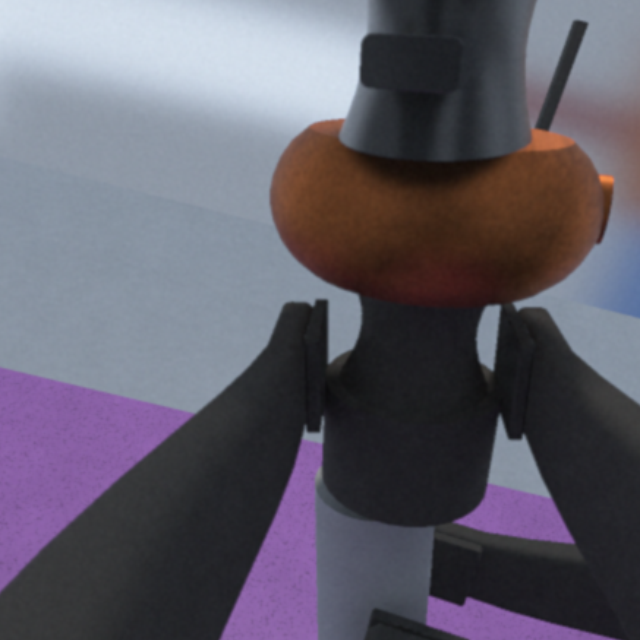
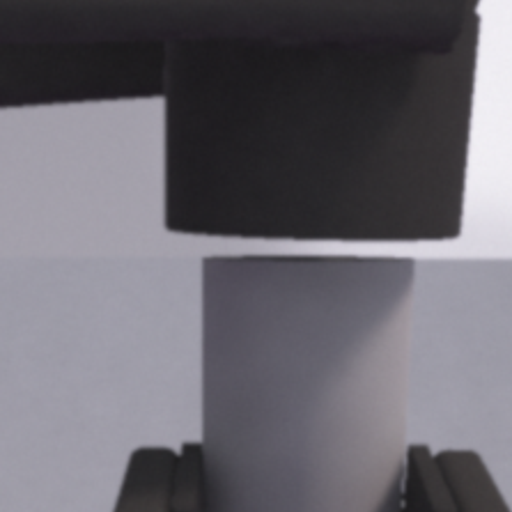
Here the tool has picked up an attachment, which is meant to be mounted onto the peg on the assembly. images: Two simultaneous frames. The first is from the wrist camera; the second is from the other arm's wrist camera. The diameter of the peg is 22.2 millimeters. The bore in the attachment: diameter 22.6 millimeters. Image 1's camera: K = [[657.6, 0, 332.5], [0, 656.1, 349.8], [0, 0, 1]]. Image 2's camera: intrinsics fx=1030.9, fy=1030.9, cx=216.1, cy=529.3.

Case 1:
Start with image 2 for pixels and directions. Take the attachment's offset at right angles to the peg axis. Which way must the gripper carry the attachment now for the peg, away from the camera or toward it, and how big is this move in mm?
Away from the camera, 4.9 mm.
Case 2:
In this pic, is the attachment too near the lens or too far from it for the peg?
Too near
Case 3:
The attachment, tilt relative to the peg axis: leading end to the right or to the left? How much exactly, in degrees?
left, 1°
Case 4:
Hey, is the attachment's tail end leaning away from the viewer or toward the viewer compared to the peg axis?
toward
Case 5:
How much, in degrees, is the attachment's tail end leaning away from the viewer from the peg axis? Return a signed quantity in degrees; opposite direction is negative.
-2
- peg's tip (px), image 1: [375, 481]
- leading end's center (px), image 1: [403, 474]
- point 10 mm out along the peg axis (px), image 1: [377, 434]
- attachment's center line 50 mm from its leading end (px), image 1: [432, 191]
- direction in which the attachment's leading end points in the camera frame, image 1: [-0.04, 0.91, 0.42]
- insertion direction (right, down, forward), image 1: [0.00, 0.90, 0.43]
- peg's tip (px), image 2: [307, 257]
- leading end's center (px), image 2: [310, 232]
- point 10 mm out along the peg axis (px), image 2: [309, 156]
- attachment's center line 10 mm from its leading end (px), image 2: [316, 125]
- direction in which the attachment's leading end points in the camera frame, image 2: [-0.02, 0.95, 0.32]
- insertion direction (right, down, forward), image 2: [0.00, 0.96, 0.28]
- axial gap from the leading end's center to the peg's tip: 2.5 mm
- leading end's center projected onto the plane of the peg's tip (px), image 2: [310, 259]
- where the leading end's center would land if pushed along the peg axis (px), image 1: [402, 485]
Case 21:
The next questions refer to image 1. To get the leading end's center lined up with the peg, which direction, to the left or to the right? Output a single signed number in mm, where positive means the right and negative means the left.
-4.9
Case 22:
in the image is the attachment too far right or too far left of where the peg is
too far right
